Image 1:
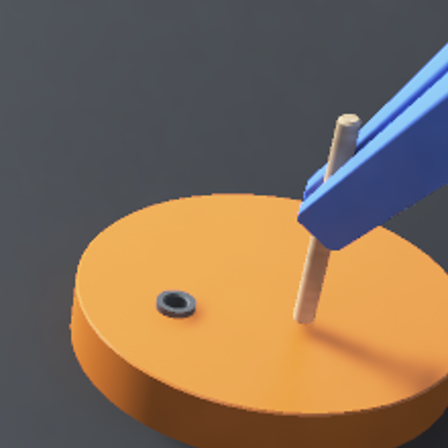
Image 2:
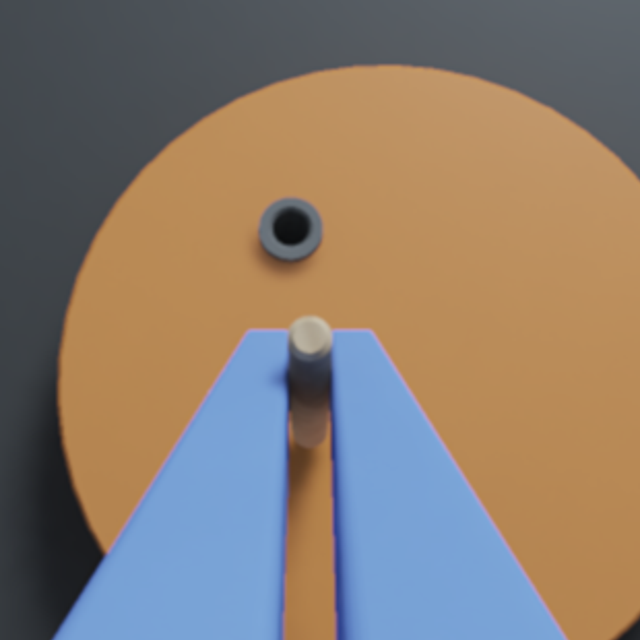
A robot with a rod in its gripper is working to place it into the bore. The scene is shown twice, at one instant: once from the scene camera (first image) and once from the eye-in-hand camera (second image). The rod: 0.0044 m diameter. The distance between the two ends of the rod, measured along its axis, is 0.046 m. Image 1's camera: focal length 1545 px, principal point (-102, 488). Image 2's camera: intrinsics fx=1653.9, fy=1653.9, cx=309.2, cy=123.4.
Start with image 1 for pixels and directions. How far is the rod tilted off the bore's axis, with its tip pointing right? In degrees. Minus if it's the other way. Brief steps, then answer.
Tip at (303, 320)
30 mm back along its center line: (332, 193)
If it were straight, that would be at (332, 193)
The difference has a component of 0.0 px left
At about 5.26 px/mm, that's 0.0 / 5.26 = 0.0 mm
Its rear end leans asin(0.0 / 30) = 0° that way
So: 0
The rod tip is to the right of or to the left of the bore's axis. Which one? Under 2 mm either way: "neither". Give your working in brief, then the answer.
Tip at (303, 320), bore at (176, 301)
Gap along the axis ≈ 0.1 mm
Pushed straight in, it lands at (303, 320)
Its miss has a component of 128.0 px right
Scale that way ≈ 4.86 px/mm
Offset = 128.0 / 4.86 = 26.3 mm
So: Right
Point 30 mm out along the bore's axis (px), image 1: (197, 175)
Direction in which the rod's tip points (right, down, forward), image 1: [-0.02, 0.75, 0.66]
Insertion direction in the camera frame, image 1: [-0.02, 0.75, 0.66]
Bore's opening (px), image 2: (290, 227)
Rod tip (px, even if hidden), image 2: (309, 430)
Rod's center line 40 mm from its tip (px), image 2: (309, 352)
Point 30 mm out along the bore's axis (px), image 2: (287, 144)
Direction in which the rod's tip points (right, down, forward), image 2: [0.00, 0.37, 0.93]
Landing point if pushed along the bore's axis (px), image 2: (309, 431)
